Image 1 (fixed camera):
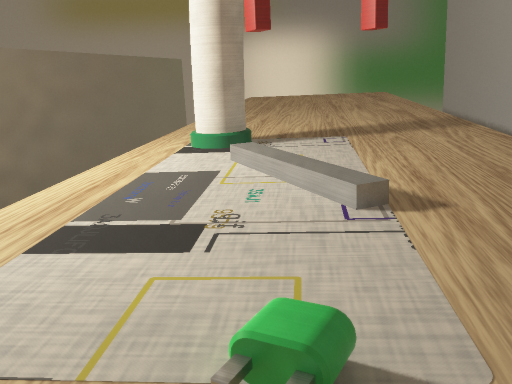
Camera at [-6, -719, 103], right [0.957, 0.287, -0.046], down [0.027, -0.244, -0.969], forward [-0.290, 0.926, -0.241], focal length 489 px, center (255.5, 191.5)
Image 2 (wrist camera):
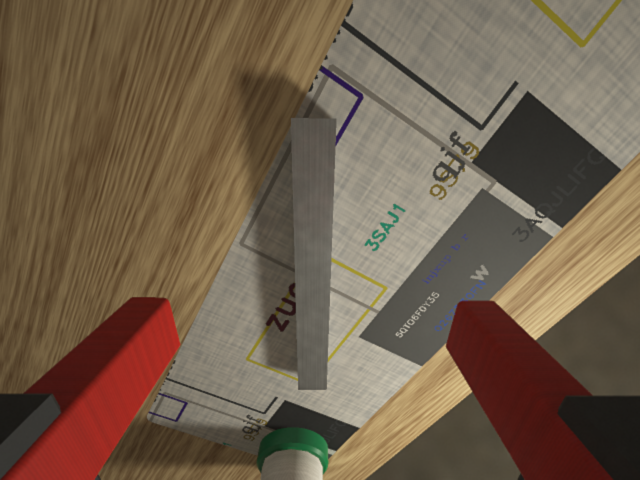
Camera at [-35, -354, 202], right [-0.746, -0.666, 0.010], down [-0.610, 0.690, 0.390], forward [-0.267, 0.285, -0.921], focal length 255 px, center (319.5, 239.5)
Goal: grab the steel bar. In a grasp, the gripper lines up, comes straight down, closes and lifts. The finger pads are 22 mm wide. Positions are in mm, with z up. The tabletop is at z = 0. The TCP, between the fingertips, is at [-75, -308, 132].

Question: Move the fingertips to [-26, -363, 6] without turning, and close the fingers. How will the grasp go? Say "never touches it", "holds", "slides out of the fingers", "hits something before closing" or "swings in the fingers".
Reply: swings in the fingers

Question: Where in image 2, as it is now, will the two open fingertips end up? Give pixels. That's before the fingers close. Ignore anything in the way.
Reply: [247, 110] and [385, 113]

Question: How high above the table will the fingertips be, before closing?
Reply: 6 mm

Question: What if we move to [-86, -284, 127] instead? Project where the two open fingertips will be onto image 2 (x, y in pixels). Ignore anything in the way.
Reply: [178, 365] and [414, 366]

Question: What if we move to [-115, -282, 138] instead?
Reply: [227, 425] and [466, 425]
